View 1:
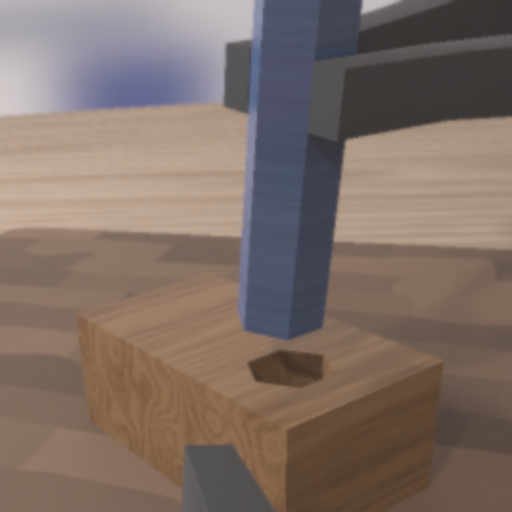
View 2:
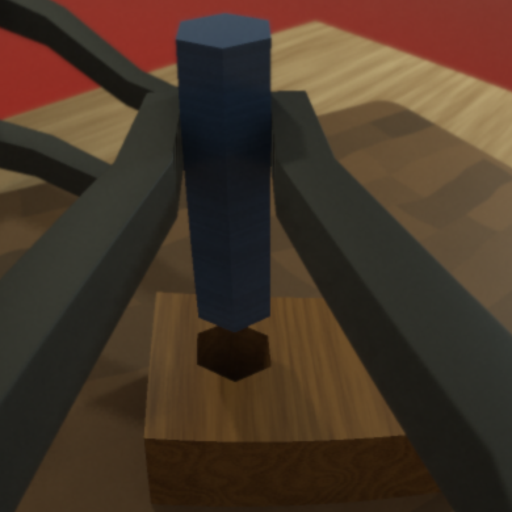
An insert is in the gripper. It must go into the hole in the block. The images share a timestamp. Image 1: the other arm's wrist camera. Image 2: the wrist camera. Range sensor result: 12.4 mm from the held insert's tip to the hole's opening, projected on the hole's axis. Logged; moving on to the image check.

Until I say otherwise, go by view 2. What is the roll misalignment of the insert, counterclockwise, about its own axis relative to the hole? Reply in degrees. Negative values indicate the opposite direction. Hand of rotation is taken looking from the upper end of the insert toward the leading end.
-1
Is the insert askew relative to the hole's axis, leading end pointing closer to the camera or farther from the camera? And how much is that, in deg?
farther, 1 degree
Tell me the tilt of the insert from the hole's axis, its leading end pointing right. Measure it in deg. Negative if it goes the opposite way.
6
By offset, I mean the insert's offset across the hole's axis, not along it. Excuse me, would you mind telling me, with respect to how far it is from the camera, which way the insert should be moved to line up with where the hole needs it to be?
Nearer the camera
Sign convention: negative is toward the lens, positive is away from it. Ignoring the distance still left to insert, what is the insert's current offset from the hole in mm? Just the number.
3.6
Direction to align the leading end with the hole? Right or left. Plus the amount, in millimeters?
right, 0.9 mm
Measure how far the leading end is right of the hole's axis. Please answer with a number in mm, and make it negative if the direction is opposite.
-0.9
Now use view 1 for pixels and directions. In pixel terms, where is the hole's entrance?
x=290, y=367
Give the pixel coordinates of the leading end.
x=279, y=319
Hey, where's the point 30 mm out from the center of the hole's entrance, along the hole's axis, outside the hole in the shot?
x=292, y=230
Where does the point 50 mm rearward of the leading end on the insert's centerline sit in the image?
x=302, y=53
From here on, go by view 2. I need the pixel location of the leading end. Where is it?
x=234, y=302
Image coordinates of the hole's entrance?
x=233, y=349
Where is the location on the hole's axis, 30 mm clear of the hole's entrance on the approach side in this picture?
x=243, y=255
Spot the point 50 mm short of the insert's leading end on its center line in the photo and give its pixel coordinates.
x=225, y=104
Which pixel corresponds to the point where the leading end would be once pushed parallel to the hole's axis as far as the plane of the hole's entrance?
x=230, y=338
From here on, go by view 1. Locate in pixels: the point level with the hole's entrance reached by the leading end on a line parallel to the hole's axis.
x=278, y=373
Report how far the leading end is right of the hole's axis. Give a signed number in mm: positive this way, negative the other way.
-2.4
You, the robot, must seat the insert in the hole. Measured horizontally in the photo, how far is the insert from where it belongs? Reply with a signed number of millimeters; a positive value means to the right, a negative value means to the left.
-2.4 mm
